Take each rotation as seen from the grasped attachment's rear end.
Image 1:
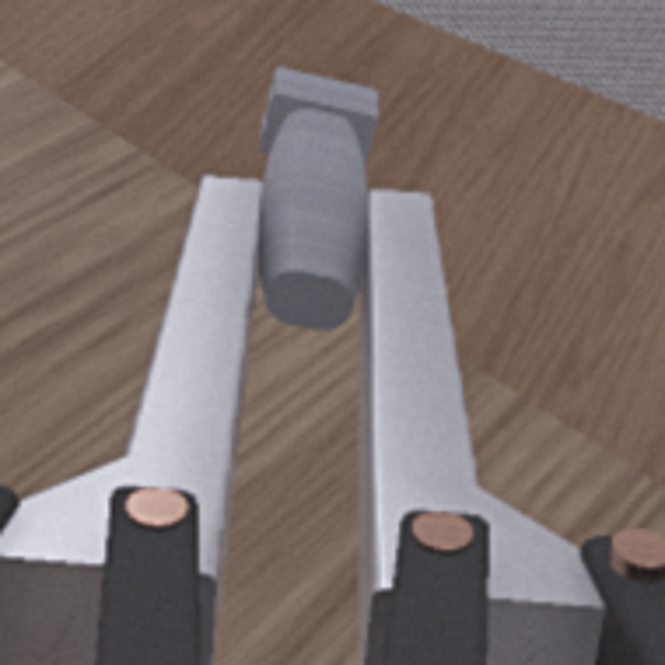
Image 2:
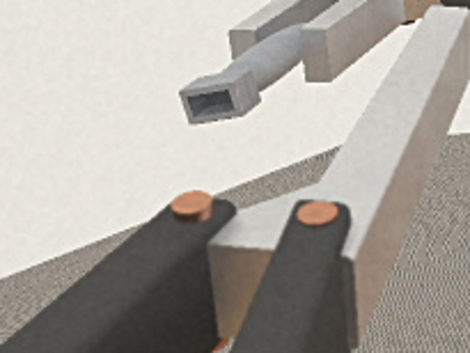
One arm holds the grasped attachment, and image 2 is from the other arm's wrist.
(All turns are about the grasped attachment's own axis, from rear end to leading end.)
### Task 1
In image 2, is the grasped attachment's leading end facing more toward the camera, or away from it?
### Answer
toward

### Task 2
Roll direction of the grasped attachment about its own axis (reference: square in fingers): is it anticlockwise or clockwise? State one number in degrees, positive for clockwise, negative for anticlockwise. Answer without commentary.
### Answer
9

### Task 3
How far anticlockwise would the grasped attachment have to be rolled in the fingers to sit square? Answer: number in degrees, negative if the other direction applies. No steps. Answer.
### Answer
9
